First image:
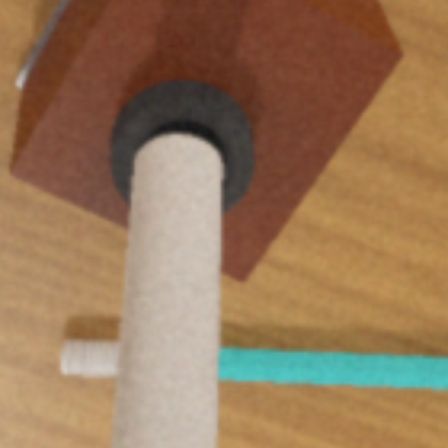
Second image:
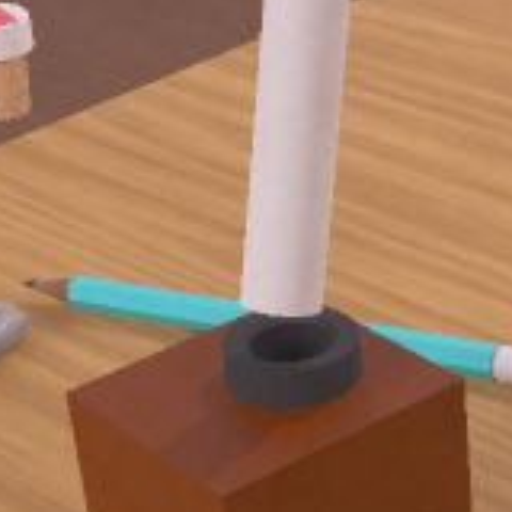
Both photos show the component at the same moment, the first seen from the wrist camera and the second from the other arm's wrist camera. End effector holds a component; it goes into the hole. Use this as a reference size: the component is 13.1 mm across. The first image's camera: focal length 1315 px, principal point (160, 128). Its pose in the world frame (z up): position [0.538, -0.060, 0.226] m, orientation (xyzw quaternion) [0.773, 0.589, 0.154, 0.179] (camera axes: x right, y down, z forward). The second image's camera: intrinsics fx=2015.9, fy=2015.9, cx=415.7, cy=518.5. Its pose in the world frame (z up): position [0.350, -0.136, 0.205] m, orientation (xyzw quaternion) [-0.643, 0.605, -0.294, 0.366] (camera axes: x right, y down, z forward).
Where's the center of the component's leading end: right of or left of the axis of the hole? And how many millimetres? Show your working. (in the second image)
Tip at (281, 305), hole at (290, 337)
Gap along the axis ≈ 8.2 mm
Pushed straight in, it lands at (286, 350)
Its miss has a component of 5.3 px left
Scale that way ≈ 6.15 px/mm
Offset = 5.3 / 6.15 = 0.9 mm
So: 0.9 mm left
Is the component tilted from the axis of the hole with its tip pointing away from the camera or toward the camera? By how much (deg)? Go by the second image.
13° toward
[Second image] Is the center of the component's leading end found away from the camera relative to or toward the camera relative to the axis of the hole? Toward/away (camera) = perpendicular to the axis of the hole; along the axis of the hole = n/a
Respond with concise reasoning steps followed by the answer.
The second image: tip at (281, 305), hole at (290, 337)
The first image: tip at (178, 166), hole at (182, 163)
Let g be the gap along the axis, d the offset away from the second image's camera, and s the offset to the right in the second image
s ≈ -0.9 mm
In the second image it looks 5.3 mm out along the axis: 0.88 g + 0.48 d = 5.3
In the first image it looks 0.4 mm out along the axis: 0.48 g + 0.81 d + 0.32 s = 0.4
Solving: g = 8.2 mm, d = -4.0 mm
So: Toward
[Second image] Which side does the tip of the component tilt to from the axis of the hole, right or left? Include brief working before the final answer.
Tip at (281, 305)
30 mm back along its center line: (297, 117)
If it were straight, that would be at (261, 130)
The difference has a component of 37.5 px right
At about 6.54 px/mm, that's 37.5 / 6.54 = 5.7 mm
Its back end leans asin(5.7 / 30) = 11° that way, so its tip points left
So: Left
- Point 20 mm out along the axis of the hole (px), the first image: (188, 230)
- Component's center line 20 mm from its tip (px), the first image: (172, 268)
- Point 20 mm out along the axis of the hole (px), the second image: (277, 227)
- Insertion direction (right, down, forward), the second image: [0.06, 0.83, 0.56]
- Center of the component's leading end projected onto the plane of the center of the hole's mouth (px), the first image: (176, 140)
